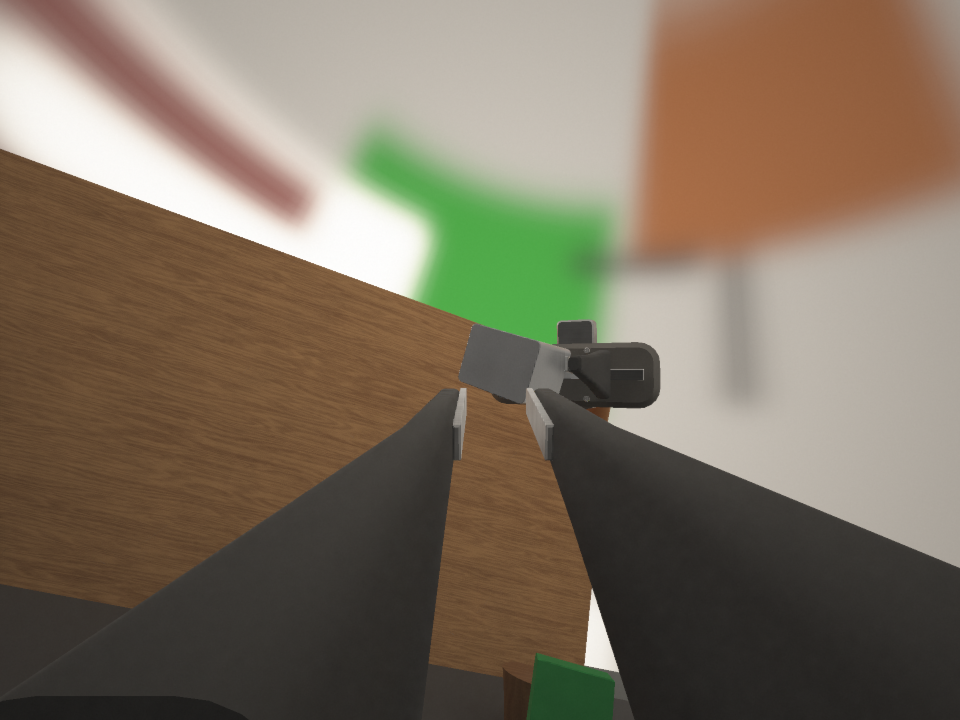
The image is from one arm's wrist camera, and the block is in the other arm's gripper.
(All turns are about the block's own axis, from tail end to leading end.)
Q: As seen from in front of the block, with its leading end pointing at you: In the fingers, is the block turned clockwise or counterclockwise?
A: Clockwise

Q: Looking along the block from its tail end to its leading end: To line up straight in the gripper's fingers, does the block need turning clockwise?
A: Yes

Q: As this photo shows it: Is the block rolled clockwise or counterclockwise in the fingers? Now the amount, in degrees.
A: Clockwise, 17 degrees
